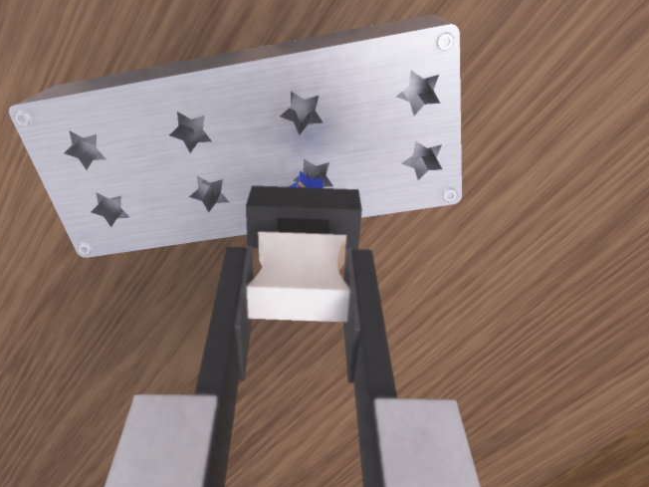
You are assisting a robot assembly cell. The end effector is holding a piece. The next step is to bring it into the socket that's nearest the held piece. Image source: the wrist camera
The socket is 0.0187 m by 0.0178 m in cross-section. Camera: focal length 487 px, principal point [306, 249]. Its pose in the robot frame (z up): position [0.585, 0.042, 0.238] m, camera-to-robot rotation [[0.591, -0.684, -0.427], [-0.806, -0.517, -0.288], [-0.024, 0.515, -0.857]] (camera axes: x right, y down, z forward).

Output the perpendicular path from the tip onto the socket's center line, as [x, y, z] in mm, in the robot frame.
[-3.0, -5.9, 0.0]

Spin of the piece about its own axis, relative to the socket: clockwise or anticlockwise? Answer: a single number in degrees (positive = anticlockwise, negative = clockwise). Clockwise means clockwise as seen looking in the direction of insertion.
-12

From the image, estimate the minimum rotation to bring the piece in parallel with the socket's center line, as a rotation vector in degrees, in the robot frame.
[0, 0, 0]

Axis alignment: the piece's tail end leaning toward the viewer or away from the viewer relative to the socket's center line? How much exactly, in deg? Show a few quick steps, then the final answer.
If it were straight, the piece would be seen about 24° from end-on
It's seen about 24° from end-on
Its tail end leans 24 - 24 = 0°
Final answer: 0°

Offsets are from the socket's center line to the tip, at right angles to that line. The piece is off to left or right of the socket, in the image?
Left

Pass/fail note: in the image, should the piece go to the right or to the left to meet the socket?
To the right

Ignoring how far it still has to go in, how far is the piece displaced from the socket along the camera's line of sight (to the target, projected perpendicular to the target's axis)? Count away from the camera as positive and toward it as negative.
-5.8 mm
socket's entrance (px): [314, 177]
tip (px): [305, 187]
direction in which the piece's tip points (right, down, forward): [0.03, -0.51, 0.86]
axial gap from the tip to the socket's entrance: 25.0 mm
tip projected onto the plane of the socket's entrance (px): [307, 164]
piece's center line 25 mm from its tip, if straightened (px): [304, 217]
